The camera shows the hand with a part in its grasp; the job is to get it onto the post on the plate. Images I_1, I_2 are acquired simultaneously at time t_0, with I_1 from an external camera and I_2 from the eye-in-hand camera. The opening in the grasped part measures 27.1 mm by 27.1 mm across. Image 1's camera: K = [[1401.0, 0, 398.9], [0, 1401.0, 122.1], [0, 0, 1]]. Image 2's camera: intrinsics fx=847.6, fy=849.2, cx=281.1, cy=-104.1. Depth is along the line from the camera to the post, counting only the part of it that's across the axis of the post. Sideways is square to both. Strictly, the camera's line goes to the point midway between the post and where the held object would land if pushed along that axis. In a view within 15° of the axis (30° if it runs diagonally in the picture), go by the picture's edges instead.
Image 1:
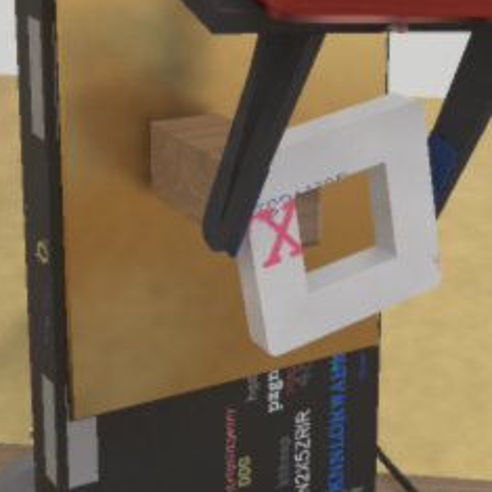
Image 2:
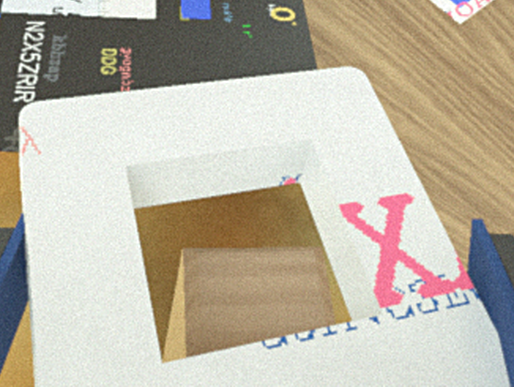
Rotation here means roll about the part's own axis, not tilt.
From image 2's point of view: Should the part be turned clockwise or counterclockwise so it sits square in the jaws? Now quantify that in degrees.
16 degrees clockwise

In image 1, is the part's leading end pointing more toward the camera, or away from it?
away

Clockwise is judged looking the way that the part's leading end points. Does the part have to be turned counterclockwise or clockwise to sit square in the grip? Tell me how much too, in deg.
16 degrees clockwise

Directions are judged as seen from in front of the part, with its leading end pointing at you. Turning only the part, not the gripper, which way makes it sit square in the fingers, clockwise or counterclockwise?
counterclockwise

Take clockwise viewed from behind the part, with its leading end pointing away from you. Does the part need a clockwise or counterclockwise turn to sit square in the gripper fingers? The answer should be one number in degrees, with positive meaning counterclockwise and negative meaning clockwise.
-16
